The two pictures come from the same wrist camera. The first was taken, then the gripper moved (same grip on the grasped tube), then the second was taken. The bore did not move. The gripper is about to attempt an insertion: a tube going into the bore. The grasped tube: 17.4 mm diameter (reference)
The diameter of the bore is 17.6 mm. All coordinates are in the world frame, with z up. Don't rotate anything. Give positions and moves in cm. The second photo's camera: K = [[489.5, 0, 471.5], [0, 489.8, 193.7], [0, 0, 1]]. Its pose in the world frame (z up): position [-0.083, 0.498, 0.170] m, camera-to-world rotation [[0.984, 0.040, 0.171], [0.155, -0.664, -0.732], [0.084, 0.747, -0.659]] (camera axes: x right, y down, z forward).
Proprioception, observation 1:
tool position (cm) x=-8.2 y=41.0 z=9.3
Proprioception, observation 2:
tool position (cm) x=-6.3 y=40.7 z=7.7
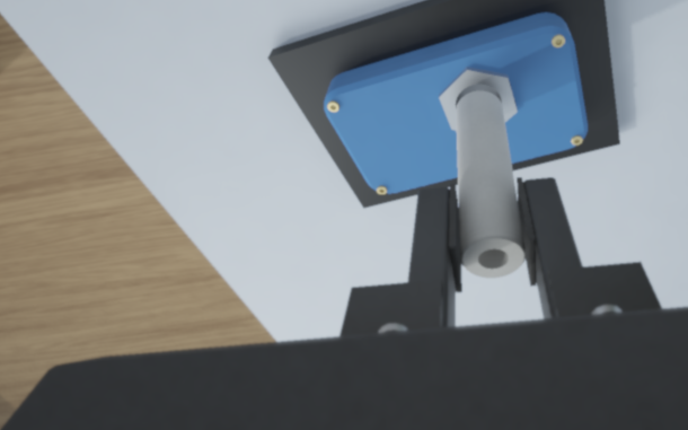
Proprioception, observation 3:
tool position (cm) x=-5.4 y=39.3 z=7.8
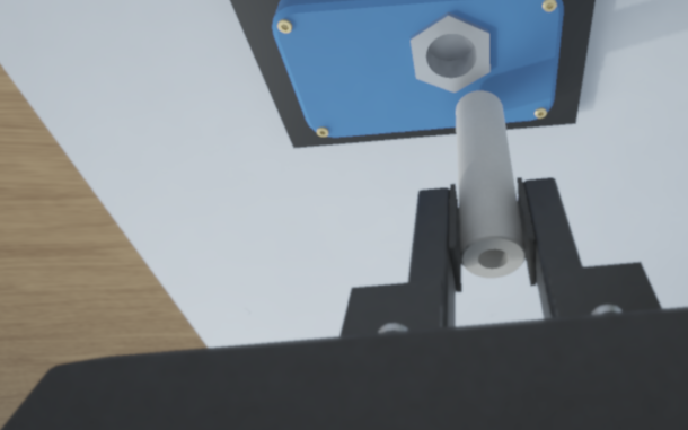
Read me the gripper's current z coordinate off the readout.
7.8
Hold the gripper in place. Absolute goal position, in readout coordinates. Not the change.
x=-5.4 y=39.3 z=7.8
